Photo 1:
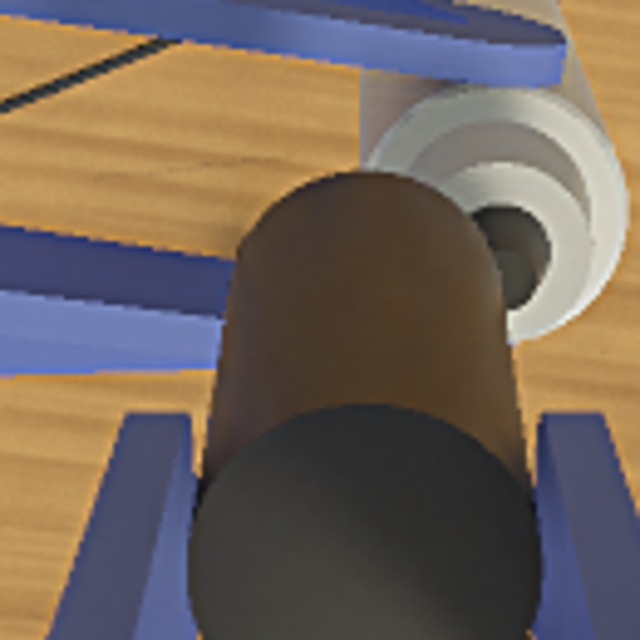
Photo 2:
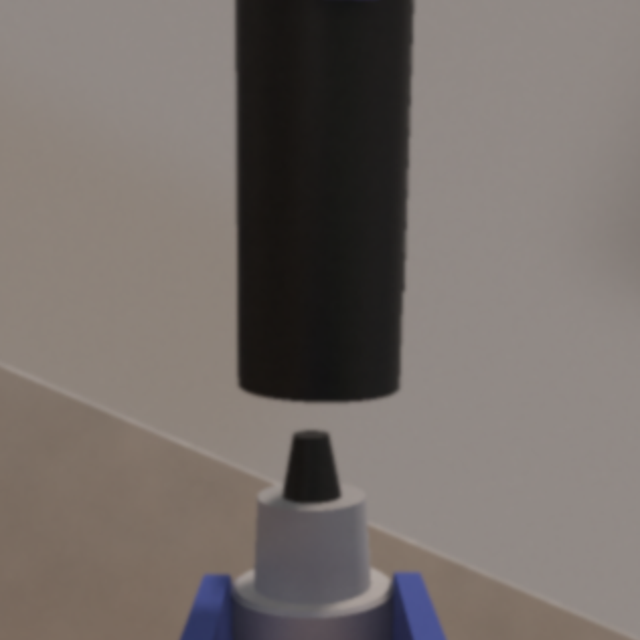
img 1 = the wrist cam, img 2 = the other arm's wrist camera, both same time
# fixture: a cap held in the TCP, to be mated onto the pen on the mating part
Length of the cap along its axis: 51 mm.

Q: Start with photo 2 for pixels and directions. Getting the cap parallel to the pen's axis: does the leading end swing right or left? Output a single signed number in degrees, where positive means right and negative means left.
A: 1

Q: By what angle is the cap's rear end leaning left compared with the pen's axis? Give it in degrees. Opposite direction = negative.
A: -1

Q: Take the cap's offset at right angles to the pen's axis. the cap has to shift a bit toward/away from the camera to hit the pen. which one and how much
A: away, 10.0 mm

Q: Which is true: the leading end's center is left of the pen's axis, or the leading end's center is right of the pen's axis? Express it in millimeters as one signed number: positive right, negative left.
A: 1.0

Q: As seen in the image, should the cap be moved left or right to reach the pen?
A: Left

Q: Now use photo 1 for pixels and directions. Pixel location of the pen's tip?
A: [505, 281]

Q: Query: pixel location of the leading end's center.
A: [365, 301]

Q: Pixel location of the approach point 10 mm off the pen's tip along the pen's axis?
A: [511, 317]

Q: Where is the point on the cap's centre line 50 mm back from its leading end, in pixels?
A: [365, 565]

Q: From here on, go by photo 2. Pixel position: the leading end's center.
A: [319, 387]

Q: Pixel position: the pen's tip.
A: [311, 434]

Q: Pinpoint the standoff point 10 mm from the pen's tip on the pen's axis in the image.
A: [310, 356]

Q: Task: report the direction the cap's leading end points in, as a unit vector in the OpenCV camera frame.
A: [-0.03, 0.96, 0.29]

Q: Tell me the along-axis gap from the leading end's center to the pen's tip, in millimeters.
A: 7.9 mm

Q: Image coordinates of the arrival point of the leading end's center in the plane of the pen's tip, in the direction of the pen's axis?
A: [319, 453]

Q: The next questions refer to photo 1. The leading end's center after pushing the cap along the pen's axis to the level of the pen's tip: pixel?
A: [365, 272]

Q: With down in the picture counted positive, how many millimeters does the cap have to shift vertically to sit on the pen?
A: 0.7 mm

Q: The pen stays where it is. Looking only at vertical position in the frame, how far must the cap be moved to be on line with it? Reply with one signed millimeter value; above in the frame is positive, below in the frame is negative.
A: -0.7 mm

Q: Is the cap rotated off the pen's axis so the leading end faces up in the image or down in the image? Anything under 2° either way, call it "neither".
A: neither
